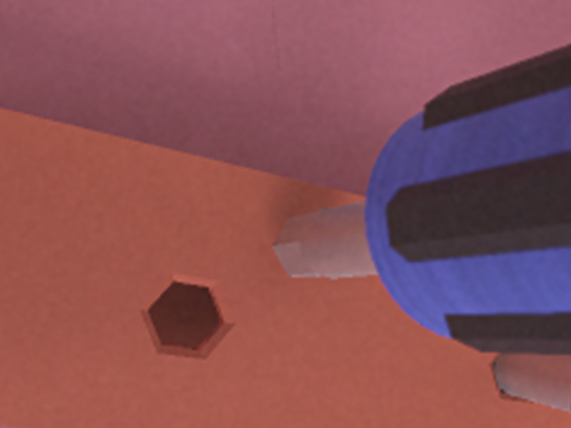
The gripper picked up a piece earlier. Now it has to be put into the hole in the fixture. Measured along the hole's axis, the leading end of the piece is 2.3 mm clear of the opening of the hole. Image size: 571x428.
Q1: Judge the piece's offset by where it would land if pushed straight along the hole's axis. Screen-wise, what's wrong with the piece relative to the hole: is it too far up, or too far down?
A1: It's too far up on the screen.
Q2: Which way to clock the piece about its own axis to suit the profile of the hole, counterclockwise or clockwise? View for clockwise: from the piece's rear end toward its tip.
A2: Clockwise
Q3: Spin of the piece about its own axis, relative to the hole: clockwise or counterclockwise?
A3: Counterclockwise
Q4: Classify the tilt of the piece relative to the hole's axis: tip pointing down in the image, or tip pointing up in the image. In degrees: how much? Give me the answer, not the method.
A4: 6.0° down
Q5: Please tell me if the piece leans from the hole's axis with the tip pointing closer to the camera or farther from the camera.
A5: Closer
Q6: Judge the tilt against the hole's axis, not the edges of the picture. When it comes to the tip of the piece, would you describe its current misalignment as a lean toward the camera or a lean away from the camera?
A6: Toward
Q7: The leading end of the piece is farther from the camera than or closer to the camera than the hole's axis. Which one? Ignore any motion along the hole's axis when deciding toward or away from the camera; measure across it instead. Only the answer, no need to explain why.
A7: Farther
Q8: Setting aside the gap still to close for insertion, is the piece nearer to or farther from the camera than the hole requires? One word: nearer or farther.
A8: farther
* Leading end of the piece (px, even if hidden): [302, 247]
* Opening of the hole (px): [188, 316]
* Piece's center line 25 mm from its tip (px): [385, 235]
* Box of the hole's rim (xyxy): [150, 282, 225, 350]
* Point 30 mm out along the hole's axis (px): [255, 340]
